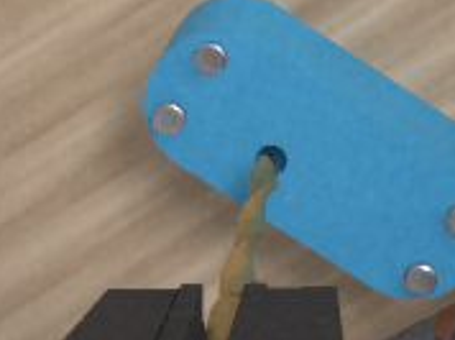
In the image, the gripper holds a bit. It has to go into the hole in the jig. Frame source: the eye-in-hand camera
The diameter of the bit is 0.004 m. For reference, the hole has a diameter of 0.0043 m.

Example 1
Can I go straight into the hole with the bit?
Yes. It's lined up and straight, so guide it straight in.
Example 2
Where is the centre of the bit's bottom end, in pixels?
(268, 168)
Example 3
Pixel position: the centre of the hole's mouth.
(270, 160)
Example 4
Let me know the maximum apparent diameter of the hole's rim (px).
32
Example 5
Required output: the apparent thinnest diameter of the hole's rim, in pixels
31
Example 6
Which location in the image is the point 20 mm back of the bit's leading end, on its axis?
(243, 260)
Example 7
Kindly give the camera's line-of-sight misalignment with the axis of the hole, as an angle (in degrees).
29
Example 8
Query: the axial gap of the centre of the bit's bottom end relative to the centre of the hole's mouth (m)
0.0022
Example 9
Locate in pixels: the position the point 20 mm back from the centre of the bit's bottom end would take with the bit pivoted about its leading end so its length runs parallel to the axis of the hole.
(243, 260)
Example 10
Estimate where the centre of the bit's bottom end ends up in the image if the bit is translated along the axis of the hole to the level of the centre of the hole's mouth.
(270, 160)
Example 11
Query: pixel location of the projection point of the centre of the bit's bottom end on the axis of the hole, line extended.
(268, 169)
